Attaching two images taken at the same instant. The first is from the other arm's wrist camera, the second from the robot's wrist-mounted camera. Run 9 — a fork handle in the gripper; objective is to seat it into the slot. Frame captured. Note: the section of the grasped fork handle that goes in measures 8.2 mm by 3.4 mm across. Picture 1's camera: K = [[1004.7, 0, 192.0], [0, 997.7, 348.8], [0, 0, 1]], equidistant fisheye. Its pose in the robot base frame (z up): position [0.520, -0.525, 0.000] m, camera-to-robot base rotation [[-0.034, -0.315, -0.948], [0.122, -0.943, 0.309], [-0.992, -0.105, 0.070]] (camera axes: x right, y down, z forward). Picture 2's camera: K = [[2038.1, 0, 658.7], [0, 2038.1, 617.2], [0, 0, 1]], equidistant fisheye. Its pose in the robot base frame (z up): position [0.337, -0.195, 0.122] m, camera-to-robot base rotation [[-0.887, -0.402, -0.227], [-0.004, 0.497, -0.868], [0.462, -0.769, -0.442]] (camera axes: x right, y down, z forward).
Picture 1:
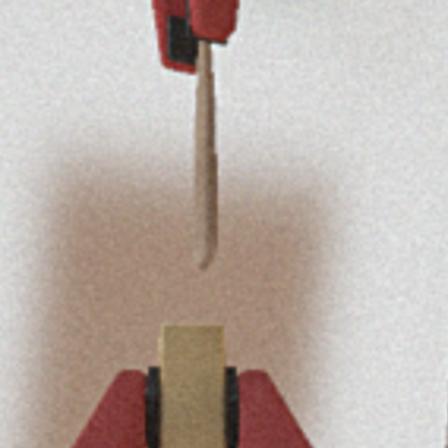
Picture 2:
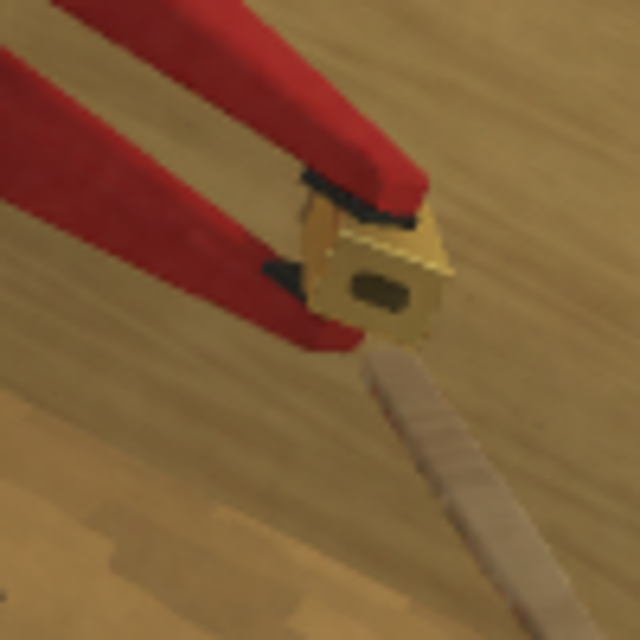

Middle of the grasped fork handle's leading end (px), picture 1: (205, 262)
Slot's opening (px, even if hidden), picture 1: (192, 344)
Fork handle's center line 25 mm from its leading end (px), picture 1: (205, 187)
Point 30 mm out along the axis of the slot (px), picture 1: (192, 222)
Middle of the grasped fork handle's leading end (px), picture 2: (381, 356)
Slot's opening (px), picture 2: (379, 291)
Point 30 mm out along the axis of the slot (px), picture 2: (394, 364)
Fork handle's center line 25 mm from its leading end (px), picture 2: (437, 441)
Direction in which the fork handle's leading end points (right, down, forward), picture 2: [-0.38, -0.52, 0.77]
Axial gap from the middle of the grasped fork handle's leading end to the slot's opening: 19.7 mm
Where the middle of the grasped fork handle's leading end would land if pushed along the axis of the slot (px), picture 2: (372, 309)
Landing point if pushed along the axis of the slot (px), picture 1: (206, 344)
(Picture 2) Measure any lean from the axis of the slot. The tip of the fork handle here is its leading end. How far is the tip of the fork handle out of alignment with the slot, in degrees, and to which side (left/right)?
11 degrees, left
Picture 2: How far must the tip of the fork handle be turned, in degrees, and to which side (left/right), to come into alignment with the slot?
11 degrees, right
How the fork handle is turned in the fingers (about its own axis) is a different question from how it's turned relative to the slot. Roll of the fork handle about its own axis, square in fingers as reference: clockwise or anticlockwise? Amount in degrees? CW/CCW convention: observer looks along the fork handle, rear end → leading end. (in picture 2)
2° clockwise
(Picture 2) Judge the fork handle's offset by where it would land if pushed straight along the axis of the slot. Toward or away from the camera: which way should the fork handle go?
Toward the camera
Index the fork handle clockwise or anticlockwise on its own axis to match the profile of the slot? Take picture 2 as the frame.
Clockwise
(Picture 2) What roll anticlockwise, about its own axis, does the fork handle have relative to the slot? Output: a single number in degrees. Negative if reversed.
25
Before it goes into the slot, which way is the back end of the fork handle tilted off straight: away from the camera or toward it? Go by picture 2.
The back end is tilted 8° away from the camera.
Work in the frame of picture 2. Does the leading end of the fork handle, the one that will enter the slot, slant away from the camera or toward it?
toward
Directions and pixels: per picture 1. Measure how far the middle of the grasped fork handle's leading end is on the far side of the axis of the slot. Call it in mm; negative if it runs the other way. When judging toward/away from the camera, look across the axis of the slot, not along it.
0.2
